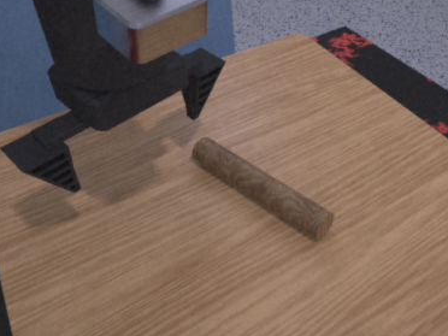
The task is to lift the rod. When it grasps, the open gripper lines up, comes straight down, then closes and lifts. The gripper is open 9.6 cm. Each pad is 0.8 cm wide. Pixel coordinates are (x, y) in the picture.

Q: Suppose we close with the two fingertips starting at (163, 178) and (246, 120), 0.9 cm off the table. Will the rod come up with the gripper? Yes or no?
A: Yes
